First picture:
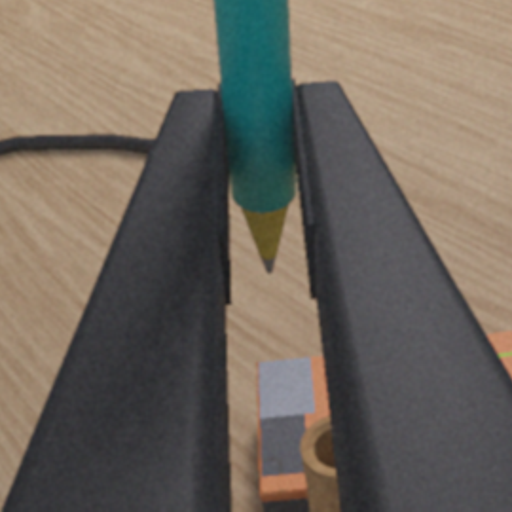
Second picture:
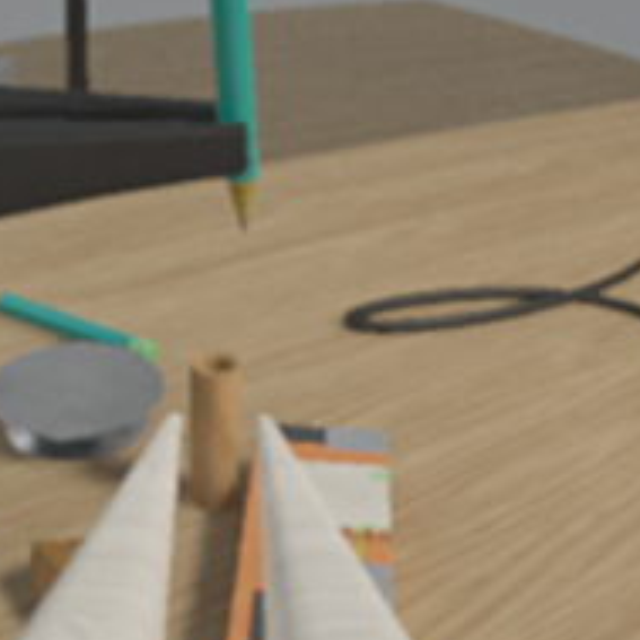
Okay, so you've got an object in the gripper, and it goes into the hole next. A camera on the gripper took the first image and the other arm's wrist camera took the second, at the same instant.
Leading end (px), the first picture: (269, 272)
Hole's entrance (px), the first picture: (341, 444)
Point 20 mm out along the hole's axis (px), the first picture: (334, 377)
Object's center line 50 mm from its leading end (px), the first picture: (252, 16)
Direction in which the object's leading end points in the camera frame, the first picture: [0.03, 0.85, 0.53]
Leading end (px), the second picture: (244, 232)
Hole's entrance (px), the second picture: (215, 362)
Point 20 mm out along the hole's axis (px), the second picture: (216, 305)
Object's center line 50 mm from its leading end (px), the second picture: (233, 73)
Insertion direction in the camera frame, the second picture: [-0.02, 0.87, 0.50]
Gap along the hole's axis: 41 mm
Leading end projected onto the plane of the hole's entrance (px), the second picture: (240, 350)
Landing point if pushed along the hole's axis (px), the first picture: (292, 421)
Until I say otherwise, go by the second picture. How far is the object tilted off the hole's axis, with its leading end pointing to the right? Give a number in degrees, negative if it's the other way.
5
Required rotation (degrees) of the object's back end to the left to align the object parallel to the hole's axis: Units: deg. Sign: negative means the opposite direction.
-5
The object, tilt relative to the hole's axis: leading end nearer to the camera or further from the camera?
Further
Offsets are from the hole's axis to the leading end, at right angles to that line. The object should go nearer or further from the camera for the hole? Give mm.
Nearer, 8 mm.
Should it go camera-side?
Yes.
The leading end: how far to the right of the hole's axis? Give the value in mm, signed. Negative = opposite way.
8
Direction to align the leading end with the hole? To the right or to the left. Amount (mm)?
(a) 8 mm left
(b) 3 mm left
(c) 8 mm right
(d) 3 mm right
a
